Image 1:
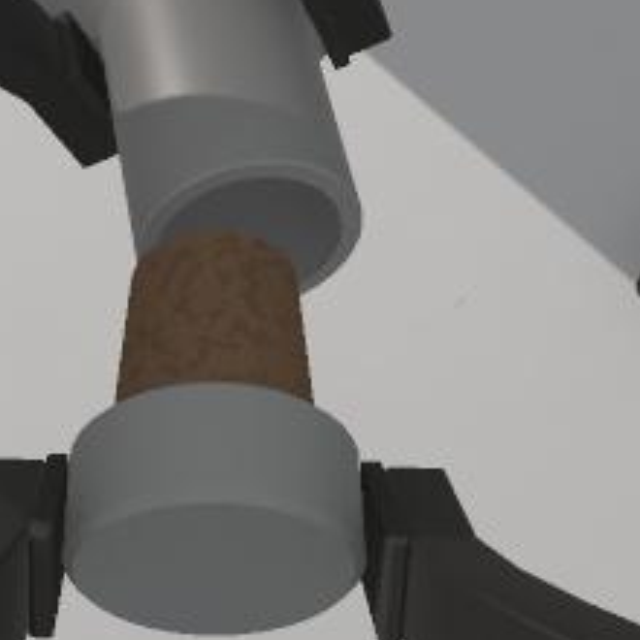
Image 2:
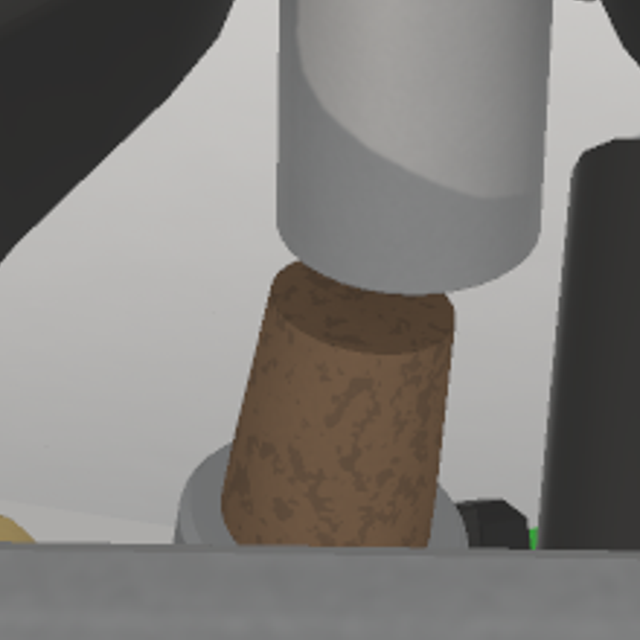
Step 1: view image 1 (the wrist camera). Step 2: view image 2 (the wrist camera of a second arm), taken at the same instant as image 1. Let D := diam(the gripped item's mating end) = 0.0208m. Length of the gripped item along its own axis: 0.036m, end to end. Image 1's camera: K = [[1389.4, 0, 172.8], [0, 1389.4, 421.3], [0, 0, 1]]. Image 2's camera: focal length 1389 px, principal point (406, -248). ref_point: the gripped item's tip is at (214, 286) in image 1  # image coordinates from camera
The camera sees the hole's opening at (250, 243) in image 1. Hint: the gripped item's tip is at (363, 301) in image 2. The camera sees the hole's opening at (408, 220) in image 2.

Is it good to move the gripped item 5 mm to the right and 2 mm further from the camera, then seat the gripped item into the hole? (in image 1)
Not yet. Tilt the gripped item's back end 9° to the right and 2° further from the camera, pivoting on its leading end. Then make that move, and push it straight in.
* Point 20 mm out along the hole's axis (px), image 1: (282, 386)
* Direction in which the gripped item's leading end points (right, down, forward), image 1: [0.02, -0.83, 0.56]
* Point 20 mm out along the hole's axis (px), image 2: (402, 398)
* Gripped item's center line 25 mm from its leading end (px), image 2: (322, 533)
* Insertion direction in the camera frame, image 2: [0.03, -0.98, -0.20]
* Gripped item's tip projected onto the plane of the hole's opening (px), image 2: (365, 238)
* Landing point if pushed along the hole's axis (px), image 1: (204, 239)
